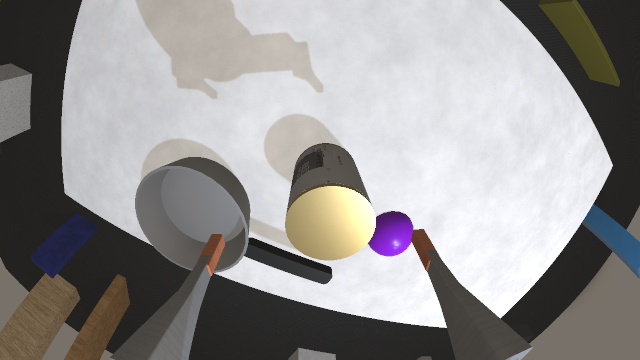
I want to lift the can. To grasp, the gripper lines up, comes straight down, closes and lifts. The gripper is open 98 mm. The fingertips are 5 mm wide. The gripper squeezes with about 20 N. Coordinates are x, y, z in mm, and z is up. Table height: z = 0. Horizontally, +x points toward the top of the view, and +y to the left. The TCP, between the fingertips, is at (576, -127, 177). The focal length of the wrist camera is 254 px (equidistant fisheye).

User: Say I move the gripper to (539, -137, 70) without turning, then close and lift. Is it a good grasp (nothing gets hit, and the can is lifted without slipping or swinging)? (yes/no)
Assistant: yes

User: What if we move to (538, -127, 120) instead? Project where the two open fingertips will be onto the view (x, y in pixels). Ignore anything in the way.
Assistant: (254, 232) and (379, 229)

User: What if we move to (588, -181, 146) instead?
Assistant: (324, 191) and (471, 186)

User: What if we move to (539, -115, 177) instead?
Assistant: (219, 284) and (380, 283)

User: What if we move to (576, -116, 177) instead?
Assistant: (205, 238) and (391, 236)
